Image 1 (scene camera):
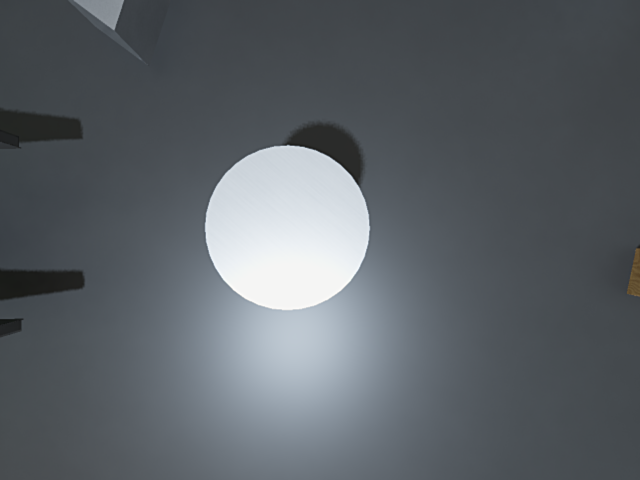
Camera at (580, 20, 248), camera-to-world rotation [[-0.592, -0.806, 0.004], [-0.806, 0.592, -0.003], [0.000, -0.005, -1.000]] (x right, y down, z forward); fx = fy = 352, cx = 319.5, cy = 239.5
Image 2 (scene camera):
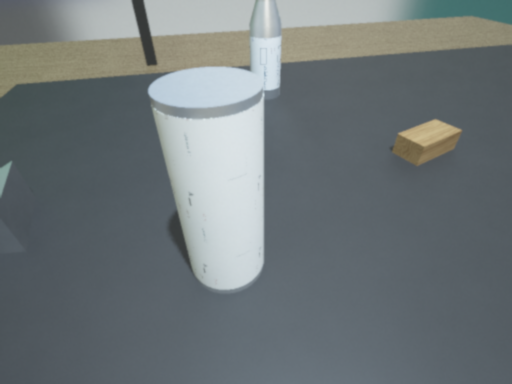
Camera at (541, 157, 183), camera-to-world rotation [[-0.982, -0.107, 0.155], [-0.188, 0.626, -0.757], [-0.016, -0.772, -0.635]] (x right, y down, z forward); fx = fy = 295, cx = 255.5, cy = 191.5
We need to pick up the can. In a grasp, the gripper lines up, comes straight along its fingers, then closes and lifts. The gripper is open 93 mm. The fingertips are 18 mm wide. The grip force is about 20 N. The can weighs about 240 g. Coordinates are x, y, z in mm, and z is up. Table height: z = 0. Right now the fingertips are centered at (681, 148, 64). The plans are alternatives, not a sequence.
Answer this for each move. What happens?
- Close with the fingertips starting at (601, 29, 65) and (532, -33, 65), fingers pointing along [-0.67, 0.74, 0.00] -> A finger hits the can on the way in.
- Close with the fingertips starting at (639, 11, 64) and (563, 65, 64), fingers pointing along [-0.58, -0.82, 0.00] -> It slips out as the fingers close.
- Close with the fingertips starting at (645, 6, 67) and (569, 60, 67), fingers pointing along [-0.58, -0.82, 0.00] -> It slips out as the fingers close.
